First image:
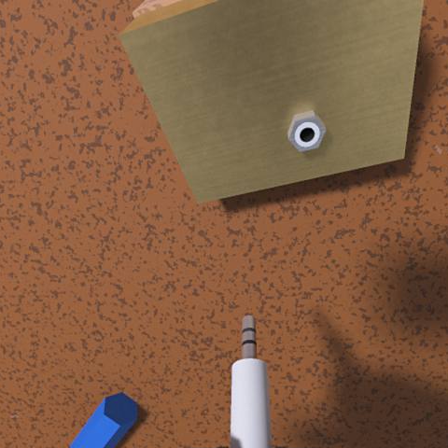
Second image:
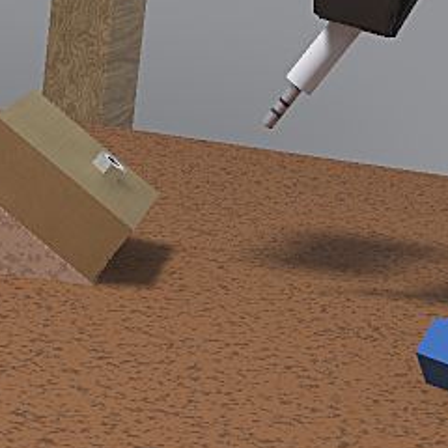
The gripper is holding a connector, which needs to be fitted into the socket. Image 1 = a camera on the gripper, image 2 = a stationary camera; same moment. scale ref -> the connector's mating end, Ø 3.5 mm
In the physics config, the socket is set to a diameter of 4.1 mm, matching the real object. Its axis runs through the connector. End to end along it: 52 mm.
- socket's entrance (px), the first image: (307, 134)
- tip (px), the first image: (249, 317)
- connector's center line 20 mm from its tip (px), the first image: (250, 392)
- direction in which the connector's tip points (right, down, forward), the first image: [-0.02, -0.75, 0.67]
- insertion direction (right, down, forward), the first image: [0.00, -0.77, 0.64]
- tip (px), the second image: (265, 125)
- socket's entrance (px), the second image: (113, 161)
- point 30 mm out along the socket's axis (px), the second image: (181, 81)
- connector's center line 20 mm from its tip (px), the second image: (311, 68)
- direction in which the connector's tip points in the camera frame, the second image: [-0.63, 0.77, 0.11]
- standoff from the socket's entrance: 39 mm
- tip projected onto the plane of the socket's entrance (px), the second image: (174, 232)
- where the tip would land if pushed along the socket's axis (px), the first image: (249, 222)

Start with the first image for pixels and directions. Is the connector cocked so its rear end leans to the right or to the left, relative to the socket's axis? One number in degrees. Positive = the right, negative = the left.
1

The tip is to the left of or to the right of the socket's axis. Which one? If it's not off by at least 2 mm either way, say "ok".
left

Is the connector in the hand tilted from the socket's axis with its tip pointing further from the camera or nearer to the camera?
further

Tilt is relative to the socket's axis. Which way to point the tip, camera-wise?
Toward the camera.

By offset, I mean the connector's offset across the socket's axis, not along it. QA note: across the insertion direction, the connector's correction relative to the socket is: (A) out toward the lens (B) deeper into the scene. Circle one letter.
A

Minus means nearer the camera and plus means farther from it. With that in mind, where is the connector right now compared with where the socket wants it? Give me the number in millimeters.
+28 mm

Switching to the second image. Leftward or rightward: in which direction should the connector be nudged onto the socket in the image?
Leftward
